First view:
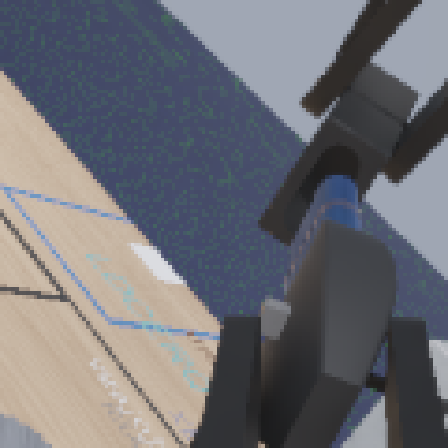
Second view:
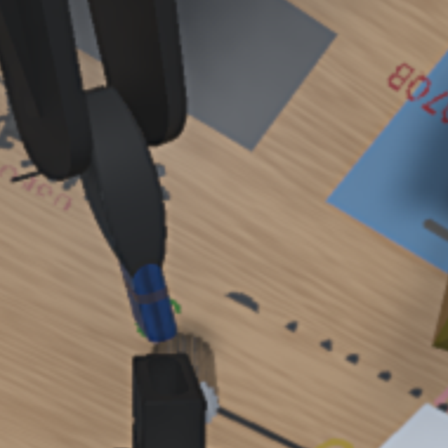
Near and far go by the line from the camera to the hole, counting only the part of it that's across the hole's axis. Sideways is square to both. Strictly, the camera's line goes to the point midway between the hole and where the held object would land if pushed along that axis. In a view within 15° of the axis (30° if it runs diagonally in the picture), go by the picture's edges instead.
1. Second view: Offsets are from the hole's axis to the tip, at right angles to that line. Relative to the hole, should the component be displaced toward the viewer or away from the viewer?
Away from the viewer
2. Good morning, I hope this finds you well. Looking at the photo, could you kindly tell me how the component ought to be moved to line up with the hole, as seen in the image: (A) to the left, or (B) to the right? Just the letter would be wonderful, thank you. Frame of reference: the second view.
B
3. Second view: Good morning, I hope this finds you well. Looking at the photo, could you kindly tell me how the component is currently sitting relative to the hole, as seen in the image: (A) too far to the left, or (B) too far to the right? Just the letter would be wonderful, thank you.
A
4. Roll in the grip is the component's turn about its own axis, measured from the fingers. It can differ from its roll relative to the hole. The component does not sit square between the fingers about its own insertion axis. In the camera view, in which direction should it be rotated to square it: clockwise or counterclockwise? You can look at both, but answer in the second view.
Counterclockwise
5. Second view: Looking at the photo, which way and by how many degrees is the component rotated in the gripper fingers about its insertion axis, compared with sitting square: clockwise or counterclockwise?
clockwise, 23°
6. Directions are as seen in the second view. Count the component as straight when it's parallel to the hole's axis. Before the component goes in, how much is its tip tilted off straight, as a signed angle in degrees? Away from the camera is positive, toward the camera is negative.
+2°
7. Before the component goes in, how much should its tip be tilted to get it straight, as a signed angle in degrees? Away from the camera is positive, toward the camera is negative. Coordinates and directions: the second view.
-2°
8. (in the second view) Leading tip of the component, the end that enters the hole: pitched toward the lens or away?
Away
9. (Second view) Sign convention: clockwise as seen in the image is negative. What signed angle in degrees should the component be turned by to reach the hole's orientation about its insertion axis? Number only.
-7
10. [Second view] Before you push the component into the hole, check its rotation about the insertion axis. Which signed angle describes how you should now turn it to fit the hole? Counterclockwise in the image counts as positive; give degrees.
-7°
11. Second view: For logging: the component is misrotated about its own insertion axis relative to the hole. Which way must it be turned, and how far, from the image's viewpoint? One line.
clockwise 7 degrees
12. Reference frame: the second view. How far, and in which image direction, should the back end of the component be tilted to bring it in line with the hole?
14° to the right
